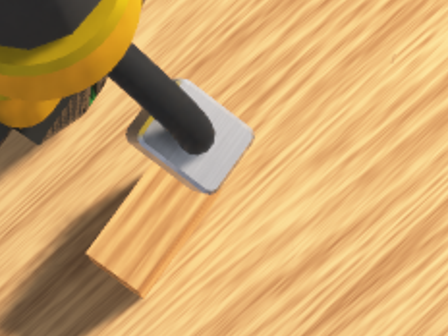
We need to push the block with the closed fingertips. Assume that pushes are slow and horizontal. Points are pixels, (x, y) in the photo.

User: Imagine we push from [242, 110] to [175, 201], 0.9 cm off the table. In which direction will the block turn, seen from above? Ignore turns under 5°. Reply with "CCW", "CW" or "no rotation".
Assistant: no rotation

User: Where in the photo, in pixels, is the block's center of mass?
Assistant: [154, 222]
